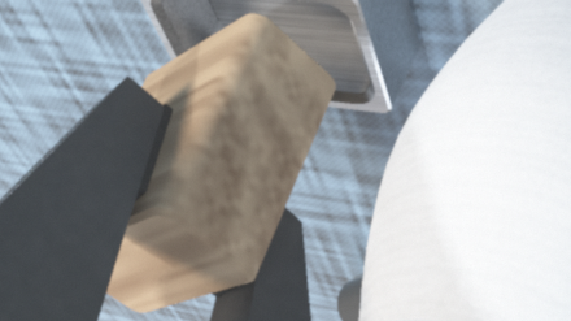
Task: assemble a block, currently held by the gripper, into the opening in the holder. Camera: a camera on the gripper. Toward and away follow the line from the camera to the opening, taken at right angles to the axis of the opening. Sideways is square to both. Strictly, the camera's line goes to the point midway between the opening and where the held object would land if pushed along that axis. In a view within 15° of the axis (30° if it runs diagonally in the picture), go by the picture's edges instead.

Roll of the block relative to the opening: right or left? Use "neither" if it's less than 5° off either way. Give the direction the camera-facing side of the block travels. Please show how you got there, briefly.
Across its leading end, its midline runs from (199, 46) to (276, 112)
Matched to the opening, that would run from (221, 42) to (255, 115)
So it's rolled about 31° left
So: left
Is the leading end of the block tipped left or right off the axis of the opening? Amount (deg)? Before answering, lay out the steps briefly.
Leading end at (239, 79)
30 mm back along its center line: (167, 230)
If it were straight, that would be at (158, 228)
The difference has a component of 8.4 px right
At about 6.84 px/mm, that's 8.4 / 6.84 = 1.2 mm
Its rear end leans asin(1.2 / 30) = 2° that way, so its leading end points left
So: 2° left
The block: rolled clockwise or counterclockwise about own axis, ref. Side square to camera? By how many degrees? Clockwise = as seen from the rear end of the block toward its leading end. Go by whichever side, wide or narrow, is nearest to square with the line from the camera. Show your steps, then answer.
Across its leading end, its midline runs from (199, 46) to (276, 112)
Square to the camera, that would run from (192, 55) to (285, 104)
So it's rolled about 22° clockwise
So: 22° clockwise
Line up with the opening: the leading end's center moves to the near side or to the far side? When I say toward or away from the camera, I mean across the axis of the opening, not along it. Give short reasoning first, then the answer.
Leading end at (239, 79), opening at (262, 48)
Gap along the axis ≈ 5.7 mm
Pushed straight in, it lands at (253, 53)
Its miss has a component of 9.3 px to the far side
Scale that way ≈ 3.69 px/mm
Offset = 9.3 / 3.69 = 2.5 mm
So: near side
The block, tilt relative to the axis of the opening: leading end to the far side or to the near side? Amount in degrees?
1° to the far side
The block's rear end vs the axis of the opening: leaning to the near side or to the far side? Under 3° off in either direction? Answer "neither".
neither
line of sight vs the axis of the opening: 54°
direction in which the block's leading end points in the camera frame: [0.31, -0.85, 0.42]
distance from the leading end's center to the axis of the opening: 2.7 mm
